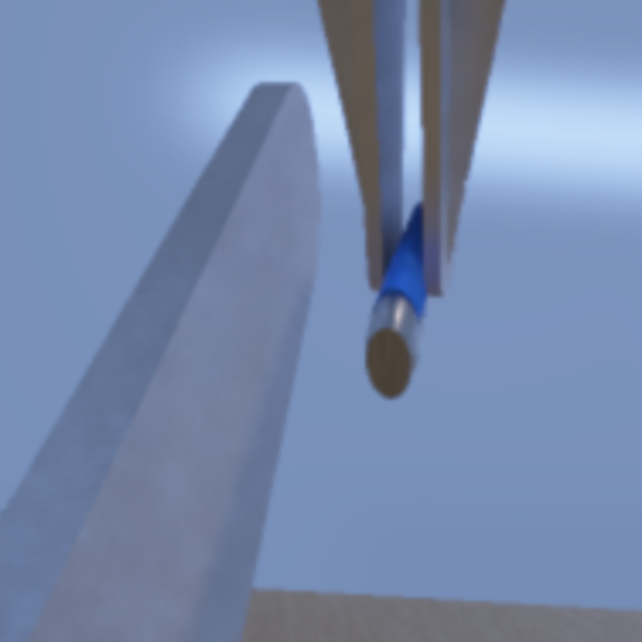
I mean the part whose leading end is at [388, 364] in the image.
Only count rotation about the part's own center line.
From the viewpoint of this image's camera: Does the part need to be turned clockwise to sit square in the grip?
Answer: no
